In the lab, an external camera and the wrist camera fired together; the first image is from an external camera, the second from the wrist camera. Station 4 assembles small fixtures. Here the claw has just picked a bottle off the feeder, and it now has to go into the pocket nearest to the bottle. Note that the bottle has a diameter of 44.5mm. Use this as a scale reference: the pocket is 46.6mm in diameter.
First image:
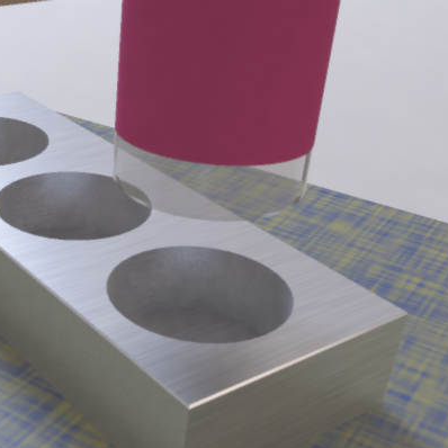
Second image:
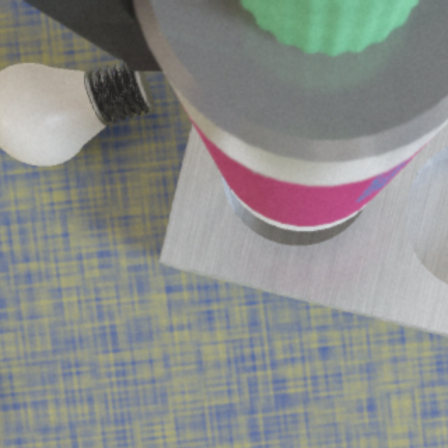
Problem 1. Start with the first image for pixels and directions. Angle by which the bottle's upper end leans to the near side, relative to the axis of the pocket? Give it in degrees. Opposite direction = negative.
-3

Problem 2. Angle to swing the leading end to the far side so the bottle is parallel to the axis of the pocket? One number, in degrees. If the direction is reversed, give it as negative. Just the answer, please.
3

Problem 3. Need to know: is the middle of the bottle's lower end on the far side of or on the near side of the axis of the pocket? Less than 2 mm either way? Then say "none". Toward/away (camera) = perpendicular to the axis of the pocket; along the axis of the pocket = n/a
none

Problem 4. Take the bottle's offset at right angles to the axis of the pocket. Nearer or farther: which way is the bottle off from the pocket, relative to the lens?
Farther
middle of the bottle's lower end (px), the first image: [207, 186]
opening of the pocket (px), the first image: [199, 290]
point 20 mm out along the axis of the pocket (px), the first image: [208, 217]
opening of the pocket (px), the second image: [298, 168]
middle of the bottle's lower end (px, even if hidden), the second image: [304, 144]
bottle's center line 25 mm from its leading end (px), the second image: [307, 115]
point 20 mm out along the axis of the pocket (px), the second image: [297, 149]
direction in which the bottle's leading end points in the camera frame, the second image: [-0.04, -0.08, 1.00]
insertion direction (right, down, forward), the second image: [-0.01, -0.04, 1.00]
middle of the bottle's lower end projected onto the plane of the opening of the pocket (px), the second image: [303, 170]
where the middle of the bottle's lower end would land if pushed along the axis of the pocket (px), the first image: [195, 287]
